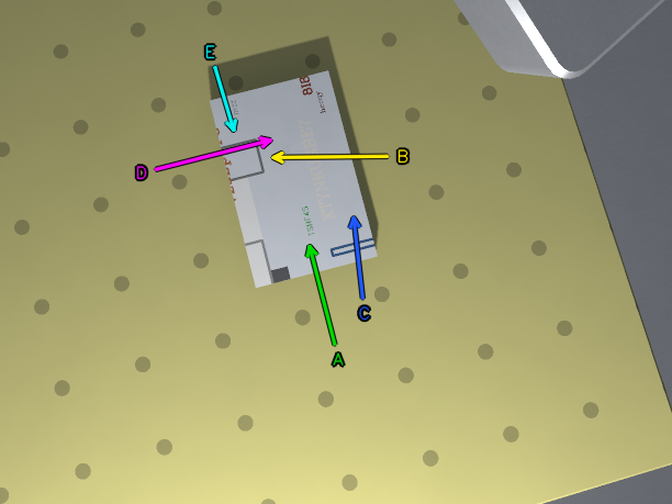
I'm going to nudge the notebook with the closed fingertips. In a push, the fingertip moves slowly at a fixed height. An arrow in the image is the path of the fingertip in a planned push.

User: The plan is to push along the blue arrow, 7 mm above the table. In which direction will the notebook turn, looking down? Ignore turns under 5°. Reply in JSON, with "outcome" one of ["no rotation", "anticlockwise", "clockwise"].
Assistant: {"outcome": "anticlockwise"}
